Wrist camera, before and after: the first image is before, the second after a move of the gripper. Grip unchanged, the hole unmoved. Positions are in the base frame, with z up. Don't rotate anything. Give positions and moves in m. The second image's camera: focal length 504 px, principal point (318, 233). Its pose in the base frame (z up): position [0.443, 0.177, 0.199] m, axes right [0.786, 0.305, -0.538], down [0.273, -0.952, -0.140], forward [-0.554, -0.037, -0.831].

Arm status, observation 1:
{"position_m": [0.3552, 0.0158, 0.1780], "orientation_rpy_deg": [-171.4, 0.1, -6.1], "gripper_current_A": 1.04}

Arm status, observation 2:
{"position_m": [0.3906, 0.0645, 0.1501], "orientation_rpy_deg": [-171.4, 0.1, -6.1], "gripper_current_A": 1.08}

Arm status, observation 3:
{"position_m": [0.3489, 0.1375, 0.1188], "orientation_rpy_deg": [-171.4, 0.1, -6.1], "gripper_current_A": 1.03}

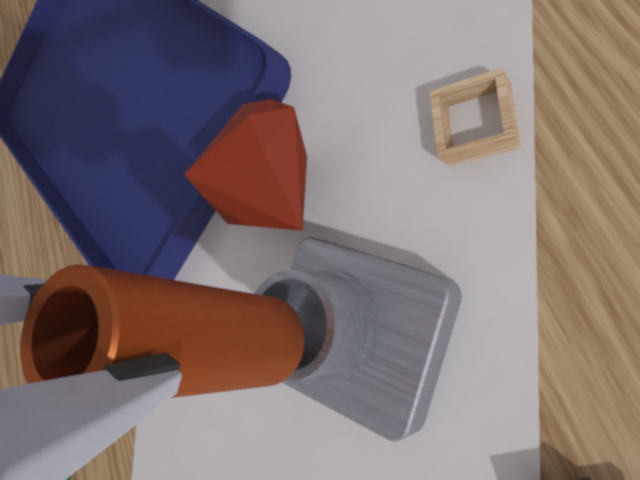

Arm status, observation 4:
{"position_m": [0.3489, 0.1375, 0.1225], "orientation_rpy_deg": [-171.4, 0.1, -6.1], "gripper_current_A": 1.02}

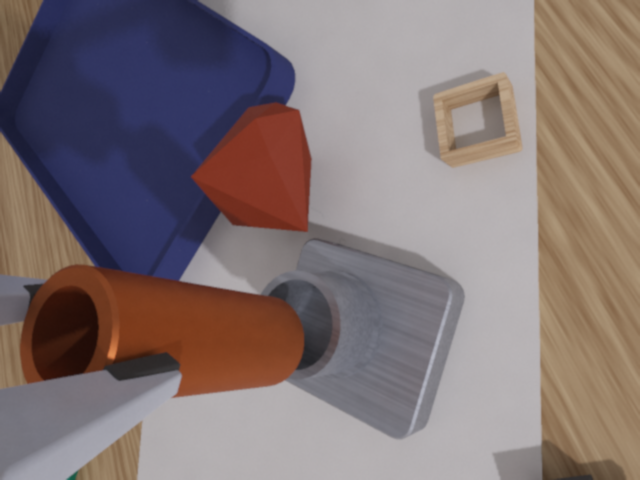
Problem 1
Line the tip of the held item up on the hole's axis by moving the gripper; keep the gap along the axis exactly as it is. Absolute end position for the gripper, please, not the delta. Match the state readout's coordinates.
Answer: [0.3497, 0.1437, 0.1225]
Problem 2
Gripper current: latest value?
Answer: 1.02 A
